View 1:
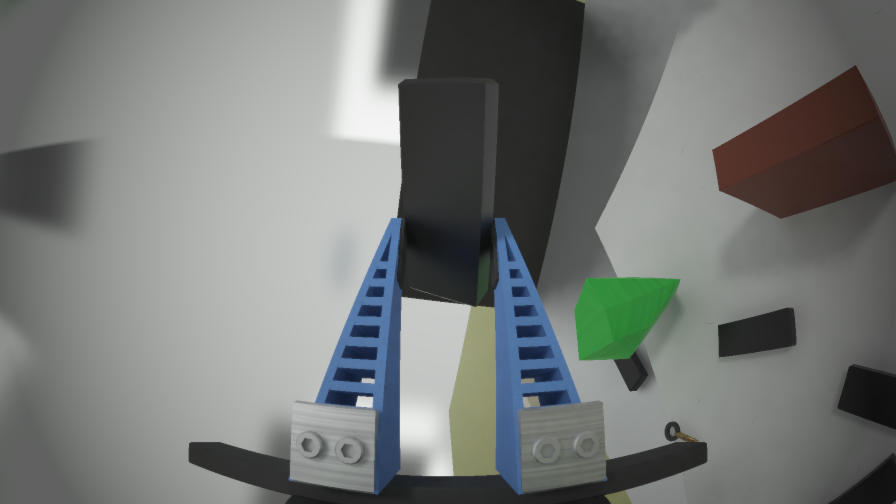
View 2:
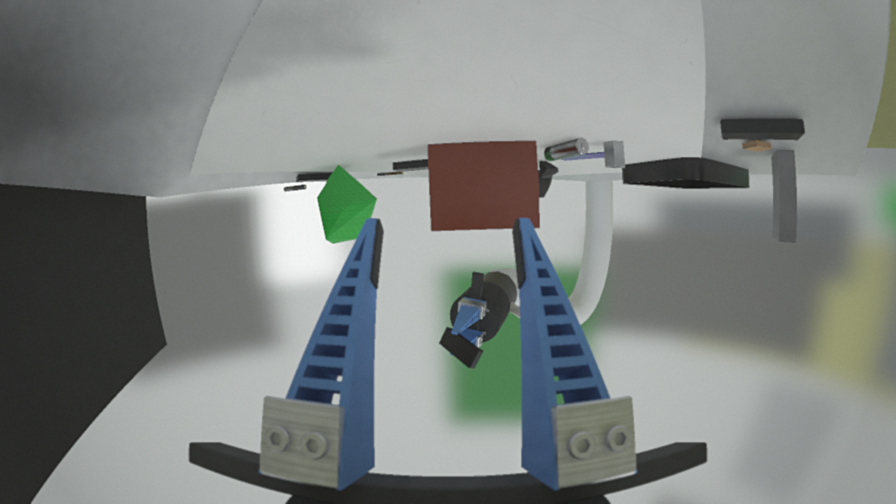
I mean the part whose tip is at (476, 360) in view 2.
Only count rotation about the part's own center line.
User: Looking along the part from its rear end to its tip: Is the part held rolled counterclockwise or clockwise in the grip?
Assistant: Counterclockwise
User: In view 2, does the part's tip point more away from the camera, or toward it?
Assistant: Toward
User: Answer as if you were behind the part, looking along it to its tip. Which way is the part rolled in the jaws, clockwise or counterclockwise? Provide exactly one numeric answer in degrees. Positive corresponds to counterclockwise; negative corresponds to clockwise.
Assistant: 26
